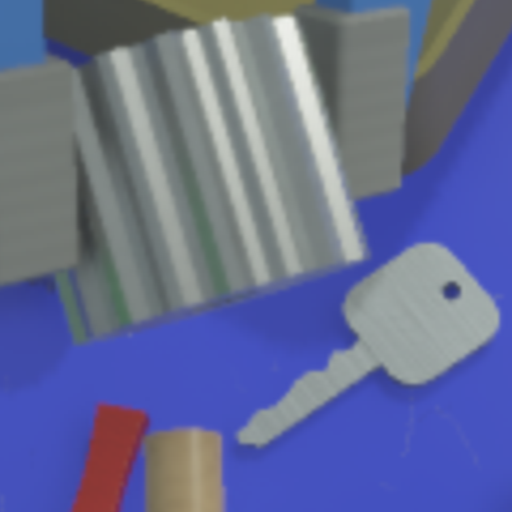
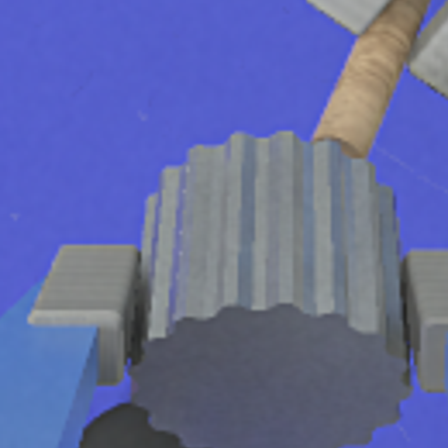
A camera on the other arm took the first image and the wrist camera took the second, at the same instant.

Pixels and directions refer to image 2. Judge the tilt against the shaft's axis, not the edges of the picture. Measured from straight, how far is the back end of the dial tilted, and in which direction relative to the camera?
9°, toward the camera
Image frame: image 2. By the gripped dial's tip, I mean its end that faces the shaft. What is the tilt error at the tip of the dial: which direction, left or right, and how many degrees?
Left, 18°
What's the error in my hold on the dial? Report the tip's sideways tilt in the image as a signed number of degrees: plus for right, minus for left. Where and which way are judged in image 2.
-18°
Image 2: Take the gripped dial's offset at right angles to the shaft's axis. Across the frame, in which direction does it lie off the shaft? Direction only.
left
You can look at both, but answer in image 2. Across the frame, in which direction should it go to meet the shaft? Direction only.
right
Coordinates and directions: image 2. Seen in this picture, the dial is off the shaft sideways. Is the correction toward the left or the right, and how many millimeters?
Toward the right, 4 mm
